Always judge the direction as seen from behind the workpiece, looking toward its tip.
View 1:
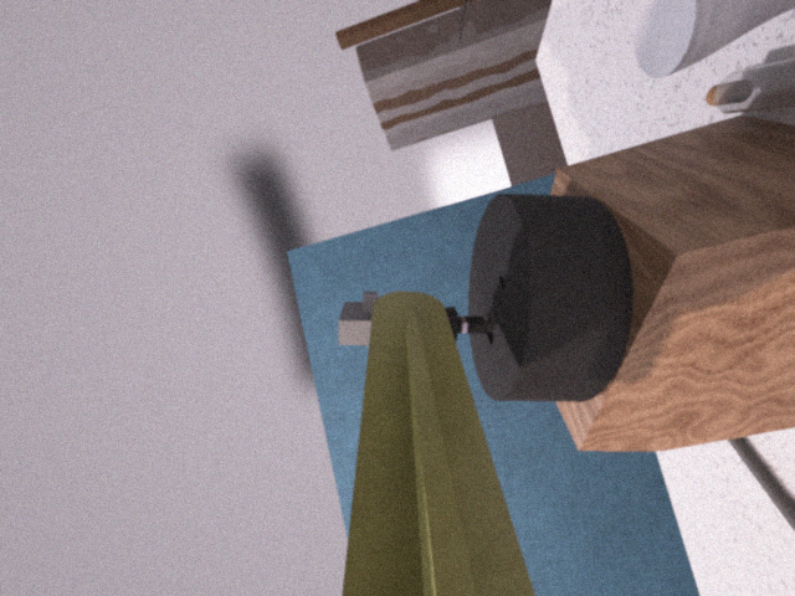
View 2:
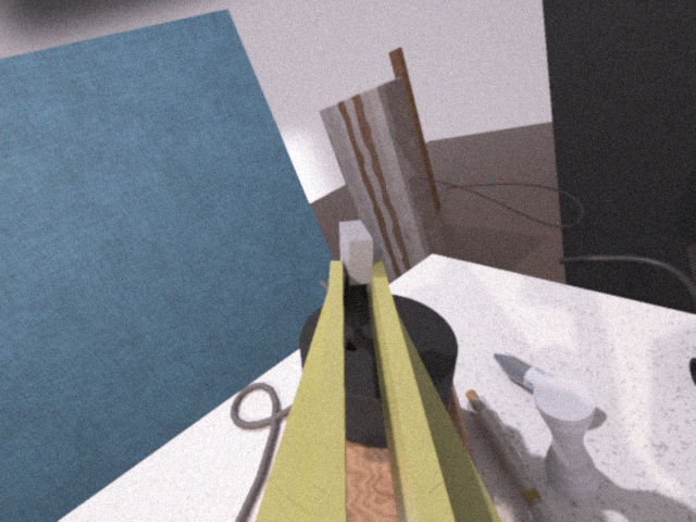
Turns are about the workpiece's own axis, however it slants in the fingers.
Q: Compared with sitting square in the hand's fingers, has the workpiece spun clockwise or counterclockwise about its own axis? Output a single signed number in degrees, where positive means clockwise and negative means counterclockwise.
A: -10
